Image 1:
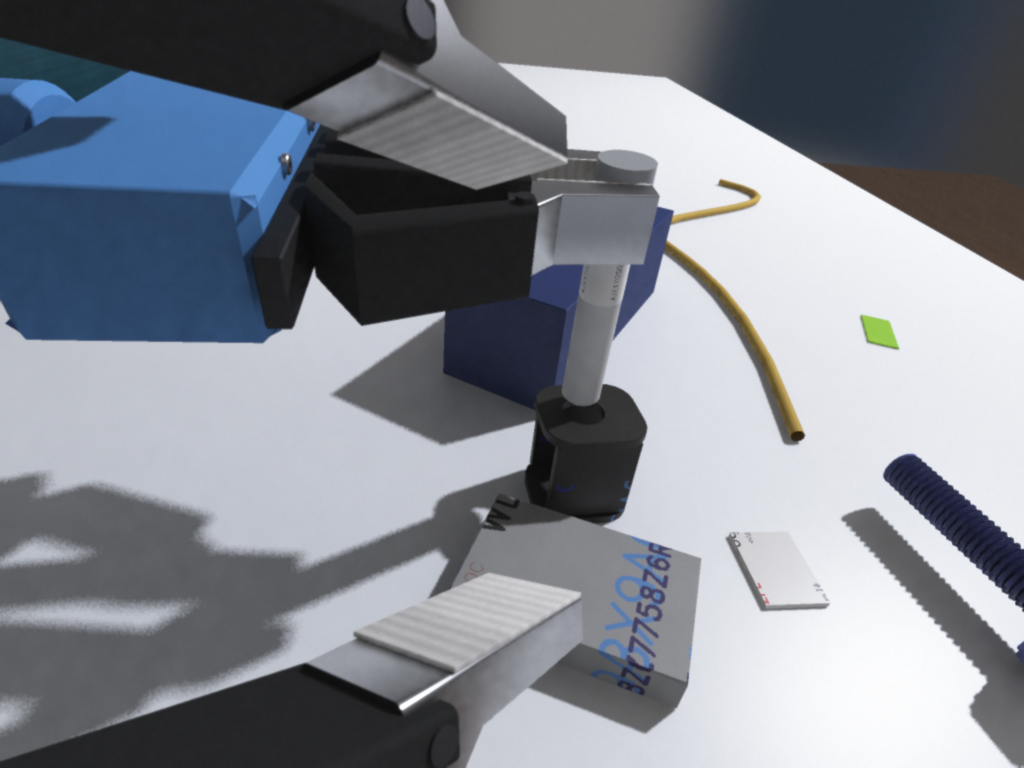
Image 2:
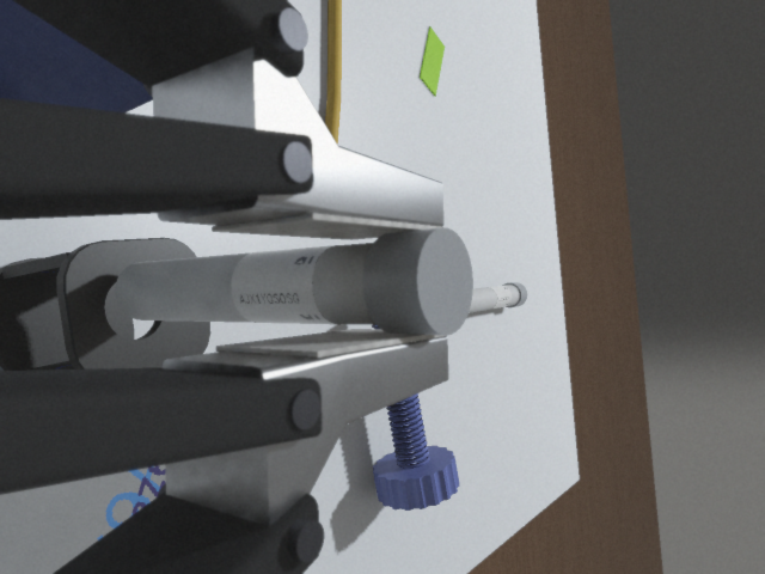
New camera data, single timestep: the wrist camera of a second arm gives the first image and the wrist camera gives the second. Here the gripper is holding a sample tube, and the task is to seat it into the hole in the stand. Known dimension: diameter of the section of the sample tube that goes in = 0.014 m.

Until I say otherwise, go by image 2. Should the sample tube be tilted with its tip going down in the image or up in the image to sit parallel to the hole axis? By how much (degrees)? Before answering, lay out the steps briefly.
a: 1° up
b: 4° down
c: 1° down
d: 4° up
Tip at (140, 291)
50 mm back along its center line: (286, 286)
If it were straight, that would be at (288, 269)
The difference has a component of 16.2 px down in the image
At about 5.23 px/mm, that's 16.2 / 5.23 = 3.1 mm
Its rear end leans asin(3.1 / 50) = 4° that way, so its tip points up in the image
=> b
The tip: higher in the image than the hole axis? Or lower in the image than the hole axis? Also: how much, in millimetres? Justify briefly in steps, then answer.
Tip at (140, 291), hole at (135, 307)
Gap along the axis ≈ 4.5 mm
Pushed straight in, it lands at (130, 292)
Its miss has a component of 15.8 px up in the image
Scale that way ≈ 4.07 px/mm
Offset = 15.8 / 4.07 = 3.9 mm
=> higher, 3.9 mm
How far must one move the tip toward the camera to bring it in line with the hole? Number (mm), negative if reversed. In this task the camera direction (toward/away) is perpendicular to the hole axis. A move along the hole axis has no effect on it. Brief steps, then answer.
Image 2: tip at (140, 291), hole at (135, 307)
Image 1: tip at (580, 394), hole at (583, 411)
Let g be the gap along the axis, d the offset away from image 2's camera, and s the offset downward in image 2
s ≈ -3.9 mm
In image 2 it looks 1.6 mm out along the axis: 0.52 g + 0.85 d + 0.02 s = 1.6
In image 1 it looks 5.6 mm out along the axis: 0.8 g + 0.23 d - 0.55 s = 5.6
Solving: g = 4.6 mm, d = -0.8 mm
=> -0.8
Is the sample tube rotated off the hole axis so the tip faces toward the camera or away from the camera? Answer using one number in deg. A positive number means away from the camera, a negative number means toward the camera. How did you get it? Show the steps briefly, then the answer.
Tip at (140, 291)
50 mm back along its center line: (286, 286)
If it were straight, that would be at (288, 269)
The difference has a component of 3.5 px toward the camera
At about 3.73 px/mm, that's 3.5 / 3.73 = 0.9 mm
Its rear end leans asin(0.9 / 50) = 1° that way, so its tip points away from the camera
=> 1
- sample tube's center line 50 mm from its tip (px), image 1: (604, 273)
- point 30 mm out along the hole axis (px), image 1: (597, 341)
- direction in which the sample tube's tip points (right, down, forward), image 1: [-0.08, 0.77, 0.63]
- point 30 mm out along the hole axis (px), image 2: (213, 298)
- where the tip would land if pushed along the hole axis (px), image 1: (578, 404)
